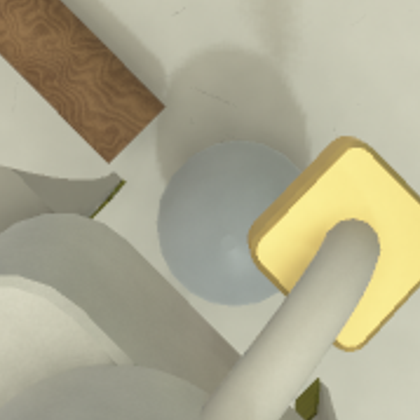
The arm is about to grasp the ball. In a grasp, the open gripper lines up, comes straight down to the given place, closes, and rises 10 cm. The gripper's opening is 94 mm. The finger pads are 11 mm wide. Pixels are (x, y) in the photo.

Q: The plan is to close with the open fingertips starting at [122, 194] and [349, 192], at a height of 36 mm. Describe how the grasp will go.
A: It's held firmly, and lifts cleanly.
